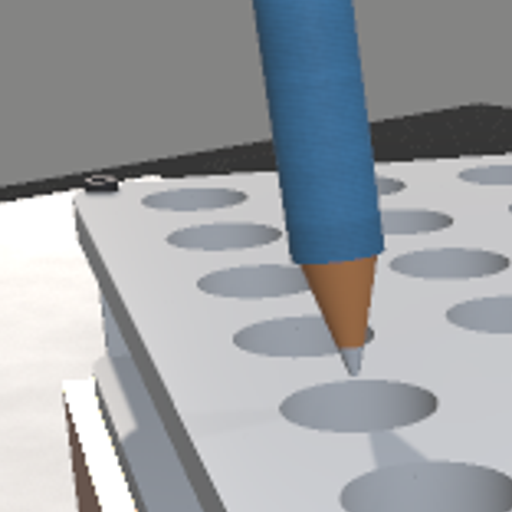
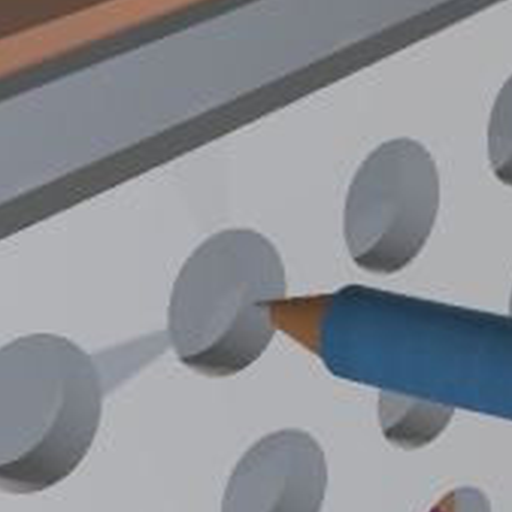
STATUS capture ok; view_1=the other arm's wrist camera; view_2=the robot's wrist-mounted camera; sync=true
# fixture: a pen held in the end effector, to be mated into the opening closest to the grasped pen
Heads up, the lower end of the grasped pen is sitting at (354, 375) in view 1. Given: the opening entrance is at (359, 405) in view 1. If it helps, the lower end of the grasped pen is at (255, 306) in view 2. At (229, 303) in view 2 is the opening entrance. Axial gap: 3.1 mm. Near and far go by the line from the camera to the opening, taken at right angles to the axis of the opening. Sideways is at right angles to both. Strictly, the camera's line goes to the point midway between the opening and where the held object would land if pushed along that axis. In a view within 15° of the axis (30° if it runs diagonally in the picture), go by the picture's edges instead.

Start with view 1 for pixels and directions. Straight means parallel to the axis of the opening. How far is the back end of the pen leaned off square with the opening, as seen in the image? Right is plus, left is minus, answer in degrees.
-5°
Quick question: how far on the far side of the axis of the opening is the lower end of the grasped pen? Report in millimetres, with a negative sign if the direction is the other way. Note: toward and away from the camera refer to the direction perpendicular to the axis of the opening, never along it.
+1.3
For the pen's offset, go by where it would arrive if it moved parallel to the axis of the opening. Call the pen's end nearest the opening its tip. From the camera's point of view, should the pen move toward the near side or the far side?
Toward the near side.
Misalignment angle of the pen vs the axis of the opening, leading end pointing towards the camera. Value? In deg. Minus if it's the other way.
+6
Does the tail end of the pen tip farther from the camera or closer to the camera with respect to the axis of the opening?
farther
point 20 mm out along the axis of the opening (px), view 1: (350, 228)
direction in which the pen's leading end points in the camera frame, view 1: [0.10, 0.94, 0.33]
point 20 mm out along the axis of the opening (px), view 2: (356, 361)
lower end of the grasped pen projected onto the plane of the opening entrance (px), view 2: (237, 298)
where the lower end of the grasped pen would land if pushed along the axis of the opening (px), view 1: (356, 401)
